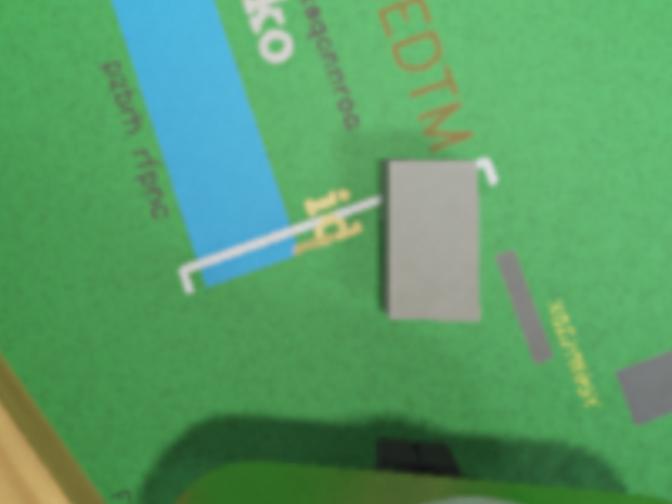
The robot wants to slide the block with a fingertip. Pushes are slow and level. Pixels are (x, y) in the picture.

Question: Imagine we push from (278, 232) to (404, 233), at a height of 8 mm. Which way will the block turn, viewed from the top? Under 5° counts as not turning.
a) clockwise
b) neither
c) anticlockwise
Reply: b
